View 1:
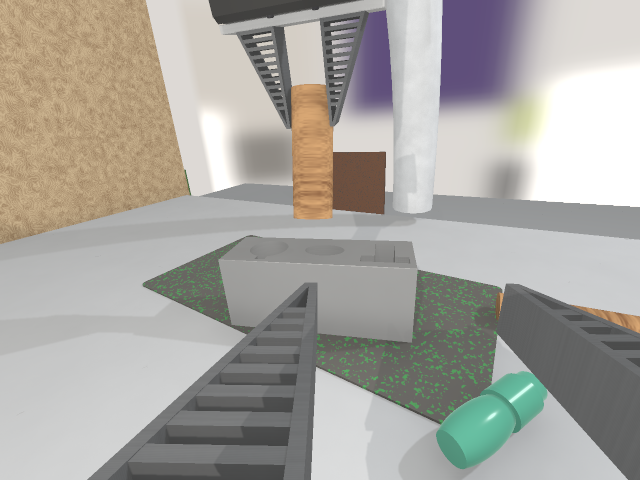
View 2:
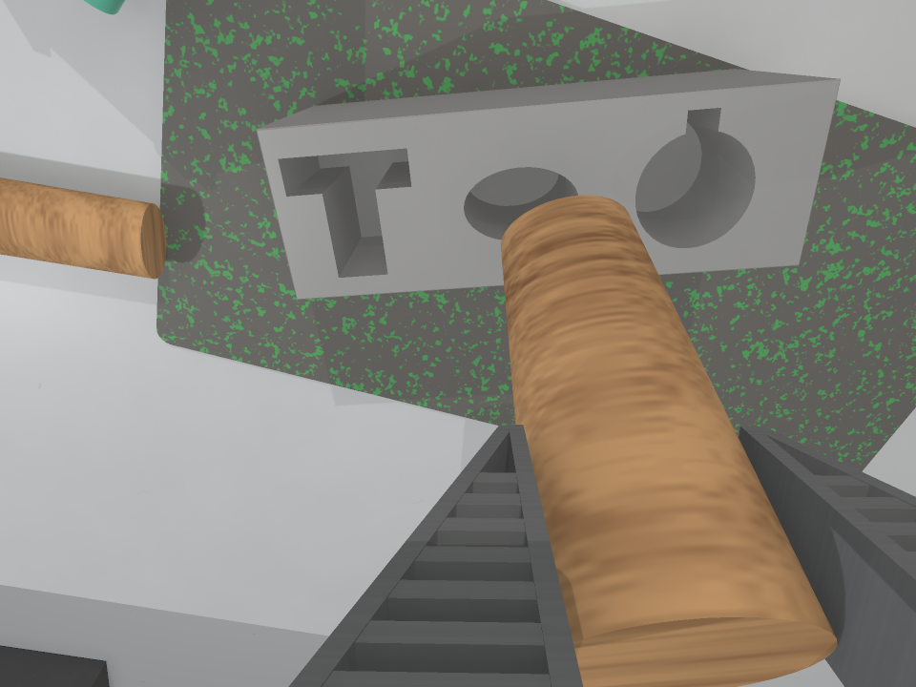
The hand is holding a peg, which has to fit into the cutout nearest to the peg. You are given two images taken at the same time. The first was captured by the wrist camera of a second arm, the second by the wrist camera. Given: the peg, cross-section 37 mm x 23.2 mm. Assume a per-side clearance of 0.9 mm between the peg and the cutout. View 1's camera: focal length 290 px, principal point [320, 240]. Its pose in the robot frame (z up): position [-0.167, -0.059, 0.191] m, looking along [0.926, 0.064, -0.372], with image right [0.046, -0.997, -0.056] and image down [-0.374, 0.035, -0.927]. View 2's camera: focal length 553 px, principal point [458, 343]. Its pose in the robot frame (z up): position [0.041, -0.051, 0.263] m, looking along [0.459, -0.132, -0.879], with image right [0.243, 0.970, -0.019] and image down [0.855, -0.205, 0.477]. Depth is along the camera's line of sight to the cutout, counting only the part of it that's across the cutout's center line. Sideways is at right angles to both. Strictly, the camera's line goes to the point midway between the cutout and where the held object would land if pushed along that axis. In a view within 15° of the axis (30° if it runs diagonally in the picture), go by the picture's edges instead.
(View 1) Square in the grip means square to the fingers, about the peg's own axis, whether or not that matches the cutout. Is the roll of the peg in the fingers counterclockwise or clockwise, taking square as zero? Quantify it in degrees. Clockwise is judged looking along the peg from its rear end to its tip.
16° counterclockwise
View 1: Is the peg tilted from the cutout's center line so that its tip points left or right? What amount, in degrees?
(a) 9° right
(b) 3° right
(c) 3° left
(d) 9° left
c
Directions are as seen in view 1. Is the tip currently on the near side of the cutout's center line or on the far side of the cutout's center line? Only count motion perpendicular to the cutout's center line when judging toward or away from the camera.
far side
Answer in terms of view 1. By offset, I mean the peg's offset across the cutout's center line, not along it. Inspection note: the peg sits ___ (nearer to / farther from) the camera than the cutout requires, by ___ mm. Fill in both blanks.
Farther from, 3.2 mm
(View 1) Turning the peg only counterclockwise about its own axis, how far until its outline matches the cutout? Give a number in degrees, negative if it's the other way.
-12
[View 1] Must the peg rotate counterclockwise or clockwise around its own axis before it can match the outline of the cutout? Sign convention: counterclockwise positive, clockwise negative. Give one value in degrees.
-12
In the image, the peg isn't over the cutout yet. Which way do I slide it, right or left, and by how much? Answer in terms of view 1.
Right, 9.2 mm
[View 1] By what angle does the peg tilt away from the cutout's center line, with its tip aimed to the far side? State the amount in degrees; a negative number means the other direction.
-10
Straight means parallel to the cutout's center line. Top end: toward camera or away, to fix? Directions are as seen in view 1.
toward
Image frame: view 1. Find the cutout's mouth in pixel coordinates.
[324, 250]
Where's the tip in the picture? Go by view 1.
[313, 217]
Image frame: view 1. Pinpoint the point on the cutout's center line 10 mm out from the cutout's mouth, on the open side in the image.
[324, 240]
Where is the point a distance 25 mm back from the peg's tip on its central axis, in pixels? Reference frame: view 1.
[312, 190]
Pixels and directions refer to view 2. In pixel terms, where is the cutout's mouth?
[521, 205]
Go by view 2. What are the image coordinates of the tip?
[564, 235]
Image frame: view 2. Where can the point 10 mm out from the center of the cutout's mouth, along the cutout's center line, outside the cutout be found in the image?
[523, 213]
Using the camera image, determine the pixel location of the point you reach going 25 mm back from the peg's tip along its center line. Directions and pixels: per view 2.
[577, 283]
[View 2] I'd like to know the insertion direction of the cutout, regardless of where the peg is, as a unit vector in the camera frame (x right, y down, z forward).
[0.02, -0.48, 0.88]
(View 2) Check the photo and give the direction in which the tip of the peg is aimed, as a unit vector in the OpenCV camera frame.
[0.02, -0.63, 0.77]
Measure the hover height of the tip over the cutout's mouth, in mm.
32.5
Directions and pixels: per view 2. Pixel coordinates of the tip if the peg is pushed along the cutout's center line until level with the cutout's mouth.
[549, 206]
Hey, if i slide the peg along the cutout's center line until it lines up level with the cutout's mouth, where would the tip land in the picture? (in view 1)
[315, 249]
